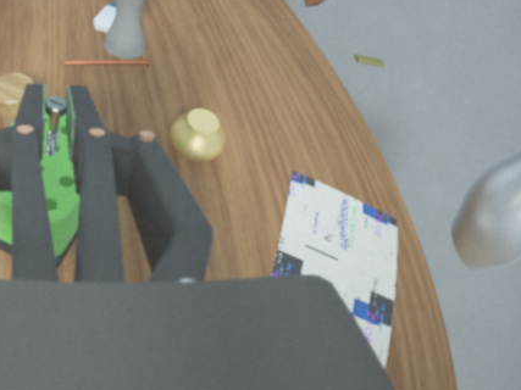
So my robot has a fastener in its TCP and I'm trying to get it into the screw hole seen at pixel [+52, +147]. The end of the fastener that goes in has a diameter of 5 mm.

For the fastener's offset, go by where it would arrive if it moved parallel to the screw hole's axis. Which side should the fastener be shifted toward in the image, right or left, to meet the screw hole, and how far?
Right, 1.1 mm
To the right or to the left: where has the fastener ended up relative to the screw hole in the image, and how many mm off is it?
To the left, 1.1 mm
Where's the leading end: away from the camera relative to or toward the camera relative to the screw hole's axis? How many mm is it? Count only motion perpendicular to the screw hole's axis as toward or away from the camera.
9.1 mm toward
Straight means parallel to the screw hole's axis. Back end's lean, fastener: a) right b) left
a
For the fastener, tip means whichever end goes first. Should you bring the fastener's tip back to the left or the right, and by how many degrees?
The right, 2°
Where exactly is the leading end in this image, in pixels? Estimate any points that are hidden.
(50, 152)
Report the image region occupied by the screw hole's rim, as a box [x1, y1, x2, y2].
[46, 143, 59, 152]
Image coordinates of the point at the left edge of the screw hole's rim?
(46, 147)
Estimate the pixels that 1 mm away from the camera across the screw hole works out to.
1.5
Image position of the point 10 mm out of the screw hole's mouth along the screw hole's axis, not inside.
(53, 132)
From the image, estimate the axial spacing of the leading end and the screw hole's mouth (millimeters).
5.7
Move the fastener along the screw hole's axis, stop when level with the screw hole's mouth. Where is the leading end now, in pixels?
(49, 161)
